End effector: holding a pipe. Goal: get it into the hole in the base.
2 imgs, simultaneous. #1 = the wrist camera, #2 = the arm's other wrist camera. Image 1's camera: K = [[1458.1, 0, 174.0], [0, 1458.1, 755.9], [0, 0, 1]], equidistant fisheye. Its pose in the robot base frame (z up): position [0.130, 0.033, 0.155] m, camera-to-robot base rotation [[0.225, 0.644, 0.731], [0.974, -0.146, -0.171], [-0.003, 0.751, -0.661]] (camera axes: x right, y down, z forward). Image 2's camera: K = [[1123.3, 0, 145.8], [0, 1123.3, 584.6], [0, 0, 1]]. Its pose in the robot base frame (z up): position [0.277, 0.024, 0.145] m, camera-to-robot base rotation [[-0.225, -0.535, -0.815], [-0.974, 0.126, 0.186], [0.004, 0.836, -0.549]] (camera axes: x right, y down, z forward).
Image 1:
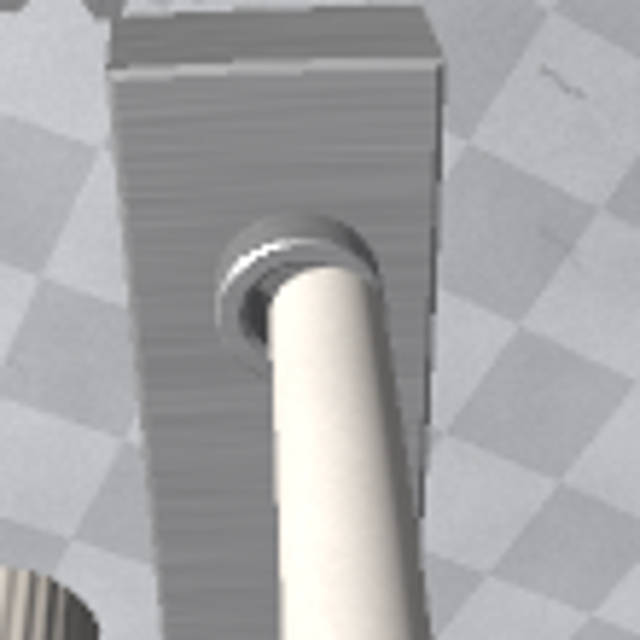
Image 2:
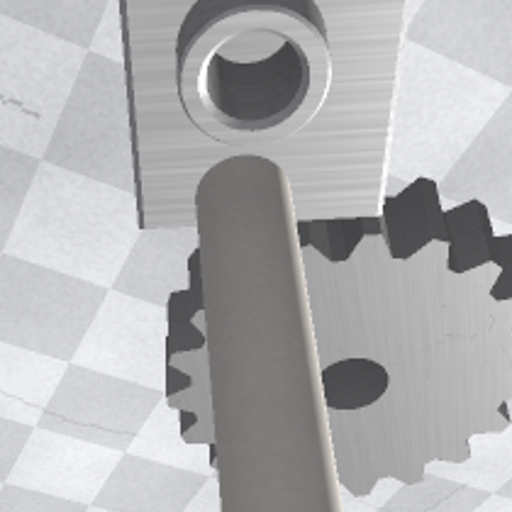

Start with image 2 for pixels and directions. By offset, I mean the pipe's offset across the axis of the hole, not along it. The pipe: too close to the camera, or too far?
Too far
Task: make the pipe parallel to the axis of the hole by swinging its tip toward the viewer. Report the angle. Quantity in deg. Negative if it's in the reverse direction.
2
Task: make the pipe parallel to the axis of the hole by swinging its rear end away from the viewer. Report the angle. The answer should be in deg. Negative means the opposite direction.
2
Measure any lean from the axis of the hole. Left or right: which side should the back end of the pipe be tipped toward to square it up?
Left
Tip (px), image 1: (327, 316)
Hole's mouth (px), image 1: (301, 315)
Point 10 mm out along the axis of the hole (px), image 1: (308, 371)
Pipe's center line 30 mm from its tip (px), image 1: (349, 541)
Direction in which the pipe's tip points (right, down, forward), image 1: [0.03, -0.77, 0.64]
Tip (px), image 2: (242, 197)
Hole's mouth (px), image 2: (254, 81)
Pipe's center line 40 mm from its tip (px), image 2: (277, 481)
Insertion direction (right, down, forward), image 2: [0.00, -0.84, 0.55]
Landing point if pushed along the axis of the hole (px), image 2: (237, 135)
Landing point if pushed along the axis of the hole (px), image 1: (318, 257)
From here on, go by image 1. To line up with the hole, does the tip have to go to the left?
Yes
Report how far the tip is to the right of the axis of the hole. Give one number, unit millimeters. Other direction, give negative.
2.4
